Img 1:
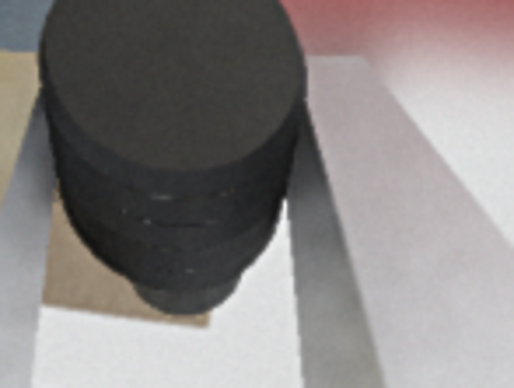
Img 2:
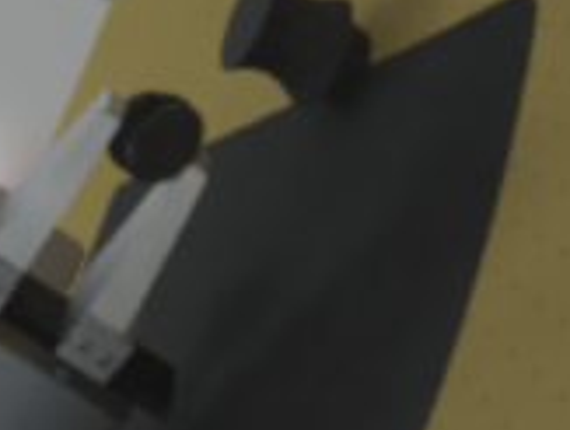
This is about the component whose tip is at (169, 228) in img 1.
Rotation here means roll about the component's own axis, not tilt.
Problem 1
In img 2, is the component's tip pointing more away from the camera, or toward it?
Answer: toward

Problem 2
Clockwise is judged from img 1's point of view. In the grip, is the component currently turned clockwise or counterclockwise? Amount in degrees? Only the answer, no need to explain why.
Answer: counterclockwise, 20°
